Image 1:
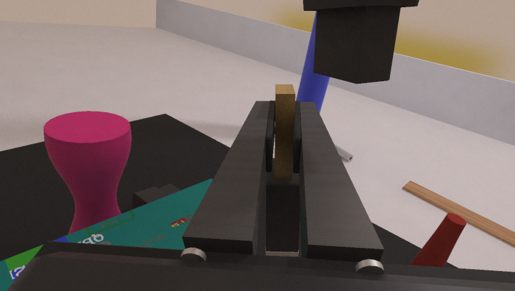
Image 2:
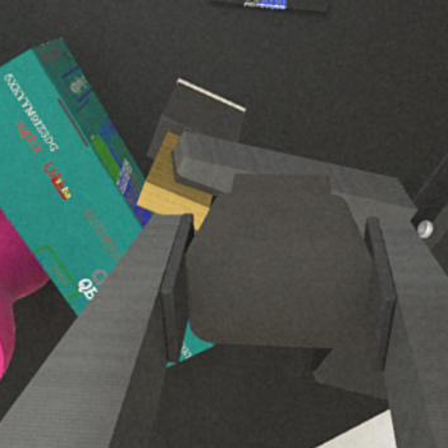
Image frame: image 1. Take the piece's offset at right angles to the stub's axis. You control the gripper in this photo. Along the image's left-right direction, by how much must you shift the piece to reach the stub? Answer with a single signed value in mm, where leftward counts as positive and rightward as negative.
+20.7 mm

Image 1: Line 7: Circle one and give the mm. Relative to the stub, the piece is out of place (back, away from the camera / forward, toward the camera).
Forward, toward the camera, 19.2 mm

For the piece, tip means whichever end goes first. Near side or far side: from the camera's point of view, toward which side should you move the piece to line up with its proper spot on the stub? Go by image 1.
Far side
